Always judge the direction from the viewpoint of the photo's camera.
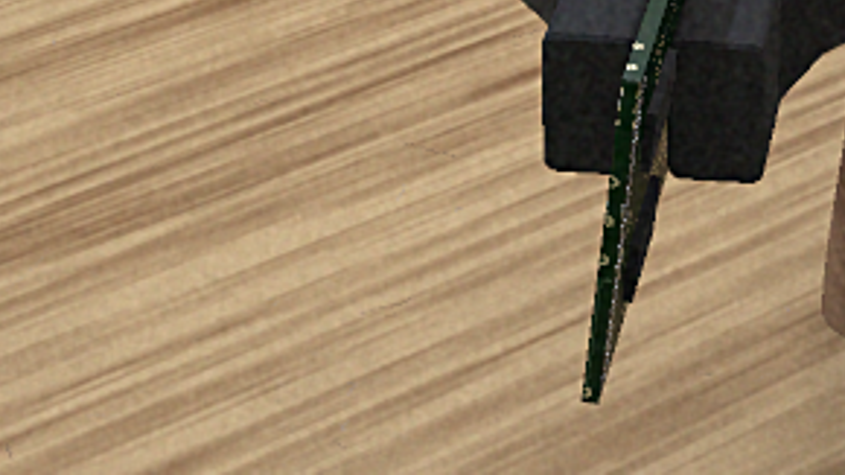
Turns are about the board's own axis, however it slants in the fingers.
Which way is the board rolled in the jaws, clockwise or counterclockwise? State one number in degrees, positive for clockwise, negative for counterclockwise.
7
